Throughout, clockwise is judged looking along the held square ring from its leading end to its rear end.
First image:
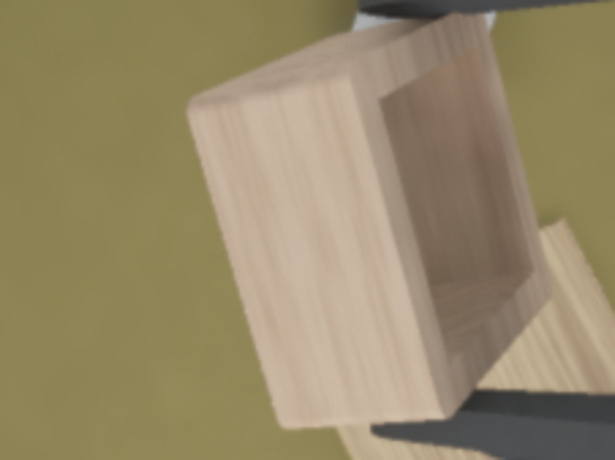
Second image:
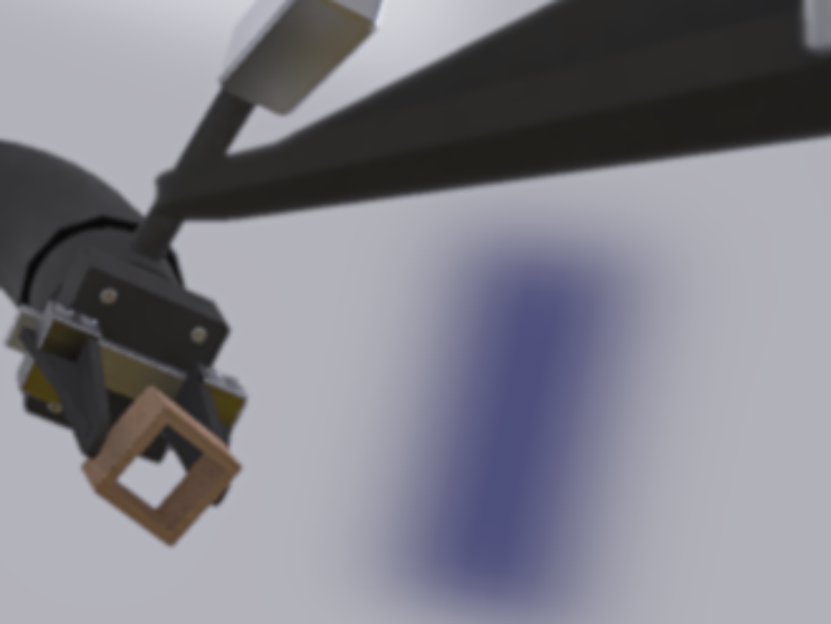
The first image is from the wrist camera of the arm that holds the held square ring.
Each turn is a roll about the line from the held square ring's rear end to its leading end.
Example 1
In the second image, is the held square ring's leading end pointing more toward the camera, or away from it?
toward

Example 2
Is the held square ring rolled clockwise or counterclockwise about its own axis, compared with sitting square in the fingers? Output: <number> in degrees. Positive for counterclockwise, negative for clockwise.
-16

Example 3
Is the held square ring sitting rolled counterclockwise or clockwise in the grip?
clockwise
